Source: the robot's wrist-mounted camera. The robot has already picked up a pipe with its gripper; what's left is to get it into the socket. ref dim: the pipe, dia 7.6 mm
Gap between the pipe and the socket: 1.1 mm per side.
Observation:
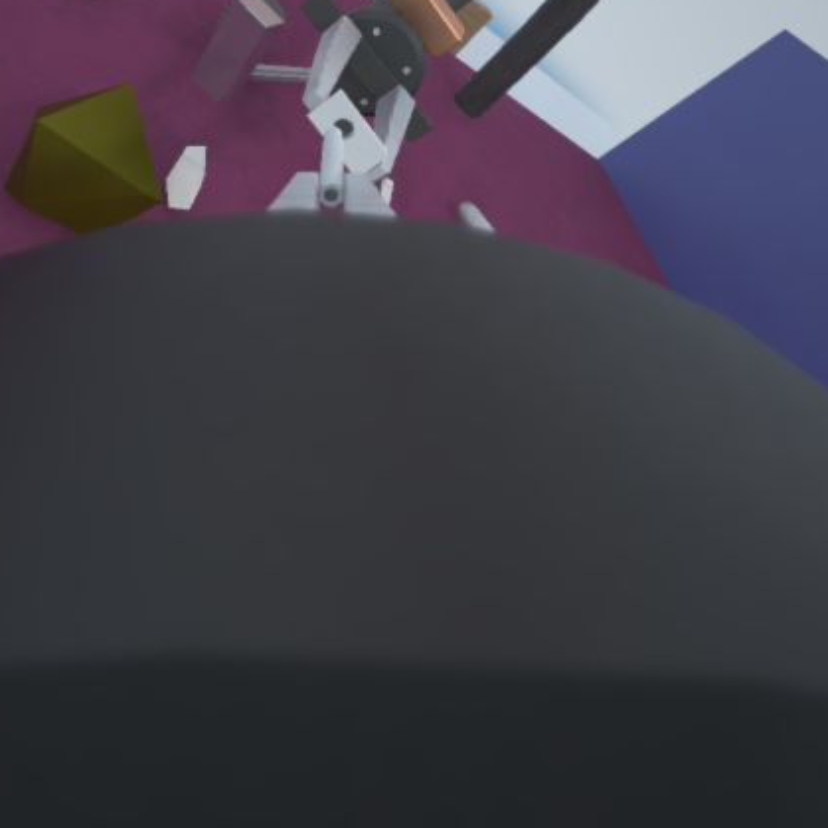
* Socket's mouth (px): (342, 129)
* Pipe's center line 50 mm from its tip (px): (331, 176)
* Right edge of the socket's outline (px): (353, 129)

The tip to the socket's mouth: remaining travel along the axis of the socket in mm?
Unclear from nearly end-on: about 16 to 40 mm. A look from the side would help.
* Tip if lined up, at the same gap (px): (341, 135)
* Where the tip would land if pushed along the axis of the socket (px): (335, 129)

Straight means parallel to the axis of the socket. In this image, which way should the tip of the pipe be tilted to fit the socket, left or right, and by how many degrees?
Right, 2 degrees

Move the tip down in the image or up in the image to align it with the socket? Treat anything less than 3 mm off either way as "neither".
neither

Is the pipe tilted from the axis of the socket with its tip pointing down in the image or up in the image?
Up

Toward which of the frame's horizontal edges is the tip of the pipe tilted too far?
Toward the top edge
